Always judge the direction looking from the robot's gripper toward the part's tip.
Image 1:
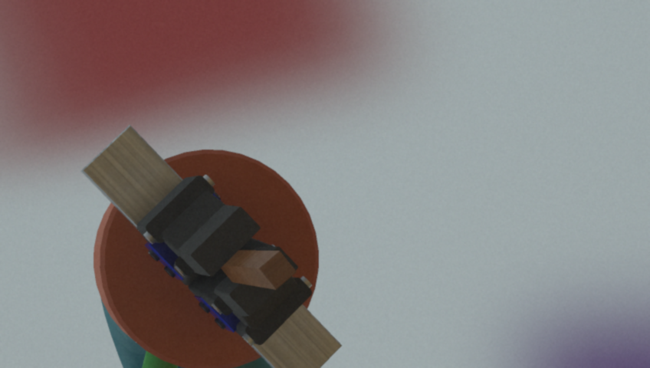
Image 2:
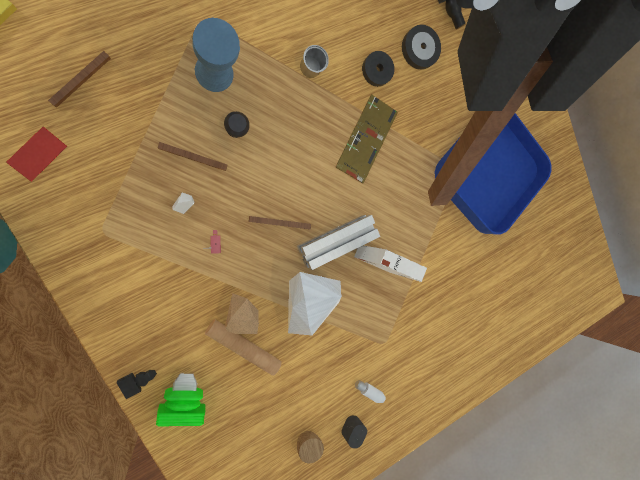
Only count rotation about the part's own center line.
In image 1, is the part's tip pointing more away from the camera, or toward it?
Toward

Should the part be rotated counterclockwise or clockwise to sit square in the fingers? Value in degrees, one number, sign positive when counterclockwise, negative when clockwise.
-5
